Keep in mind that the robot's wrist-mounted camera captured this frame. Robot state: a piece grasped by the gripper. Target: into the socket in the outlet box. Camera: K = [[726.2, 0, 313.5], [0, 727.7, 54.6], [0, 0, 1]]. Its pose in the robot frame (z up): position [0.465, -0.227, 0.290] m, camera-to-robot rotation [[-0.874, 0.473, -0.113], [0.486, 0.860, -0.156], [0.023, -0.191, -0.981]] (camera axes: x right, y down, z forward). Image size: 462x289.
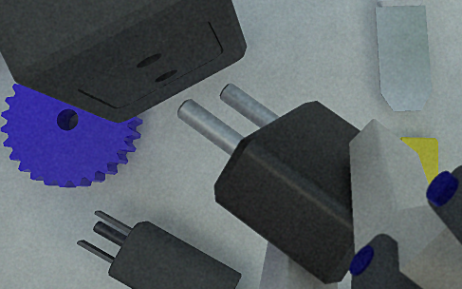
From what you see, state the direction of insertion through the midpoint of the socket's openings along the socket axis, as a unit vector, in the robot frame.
[0.00, -1.00, 0.00]
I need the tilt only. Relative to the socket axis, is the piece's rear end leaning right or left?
right
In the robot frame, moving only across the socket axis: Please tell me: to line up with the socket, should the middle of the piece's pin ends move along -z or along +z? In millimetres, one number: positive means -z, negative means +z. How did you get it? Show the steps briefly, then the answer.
Move right ≈ -5.8 mm, along [-1.00, 0.00, -0.07]
Move farther from the camera ≈ 4.0 mm, along [0.07, 0.00, -1.00]
z: -5.8 × -0.07 + 4.0 × -1.0 = -3.6 mm
Final answer: +3.6
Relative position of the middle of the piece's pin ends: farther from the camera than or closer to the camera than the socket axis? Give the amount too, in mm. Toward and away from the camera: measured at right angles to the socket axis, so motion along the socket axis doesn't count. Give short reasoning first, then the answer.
Tip at (205, 97), socket at (158, 68)
Gap along the axis ≈ 11.0 mm
Pushed straight in, it lands at (180, 52)
Its miss has a component of 4.6 px closer to the camera
Scale that way ≈ 1.14 px/mm
Offset = 4.6 / 1.14 = 4.0 mm
Final answer: closer, 4.0 mm
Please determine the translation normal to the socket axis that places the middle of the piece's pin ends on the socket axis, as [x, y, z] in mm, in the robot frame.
[6.0, 0.0, -3.7]
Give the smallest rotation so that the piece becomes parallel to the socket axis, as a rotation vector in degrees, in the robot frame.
[-6, 0, -25]
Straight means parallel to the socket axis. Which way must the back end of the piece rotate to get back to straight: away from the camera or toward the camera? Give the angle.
Away from the camera, 9°
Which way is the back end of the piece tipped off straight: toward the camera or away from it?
The back end is tipped toward the camera.
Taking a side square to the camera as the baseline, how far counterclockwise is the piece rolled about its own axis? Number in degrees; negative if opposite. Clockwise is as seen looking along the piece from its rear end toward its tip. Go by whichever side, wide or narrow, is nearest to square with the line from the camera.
+24
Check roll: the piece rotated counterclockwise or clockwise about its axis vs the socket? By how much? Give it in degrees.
counterclockwise, 28°
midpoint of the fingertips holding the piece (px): (343, 190)
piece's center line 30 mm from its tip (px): (322, 182)
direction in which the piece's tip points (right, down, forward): [-0.81, -0.55, 0.20]
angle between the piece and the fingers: 70°
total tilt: 26°
